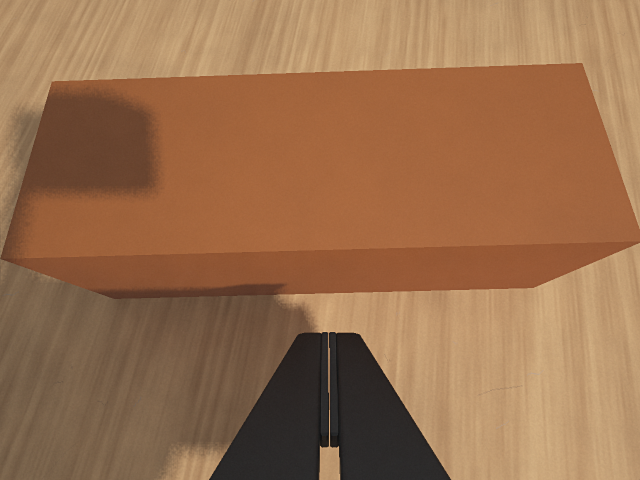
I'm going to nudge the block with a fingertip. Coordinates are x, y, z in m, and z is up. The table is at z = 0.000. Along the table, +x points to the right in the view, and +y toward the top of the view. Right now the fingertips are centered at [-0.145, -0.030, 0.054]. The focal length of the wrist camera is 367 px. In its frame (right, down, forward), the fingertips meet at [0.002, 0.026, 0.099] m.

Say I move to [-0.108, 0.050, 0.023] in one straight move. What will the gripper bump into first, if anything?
The block

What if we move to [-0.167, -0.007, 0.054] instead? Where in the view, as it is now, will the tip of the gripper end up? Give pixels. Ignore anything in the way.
[252, 258]

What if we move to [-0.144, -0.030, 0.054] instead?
[331, 337]
